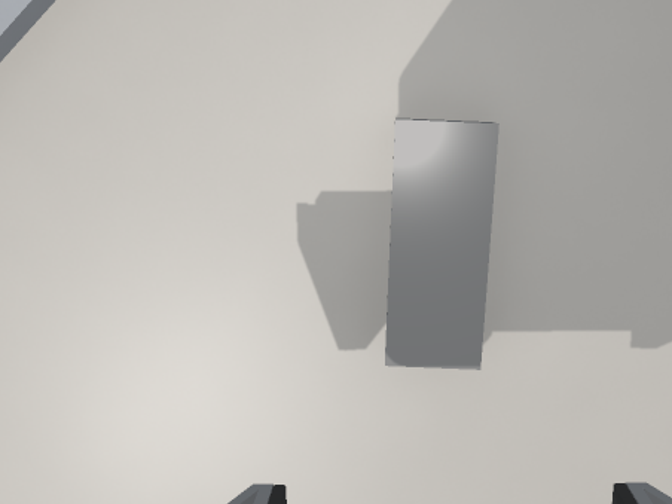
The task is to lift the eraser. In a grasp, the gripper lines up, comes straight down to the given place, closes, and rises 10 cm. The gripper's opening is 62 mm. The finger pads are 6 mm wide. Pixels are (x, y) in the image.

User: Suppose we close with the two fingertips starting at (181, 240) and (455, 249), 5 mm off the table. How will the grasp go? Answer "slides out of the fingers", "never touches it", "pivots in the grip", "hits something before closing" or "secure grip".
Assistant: hits something before closing
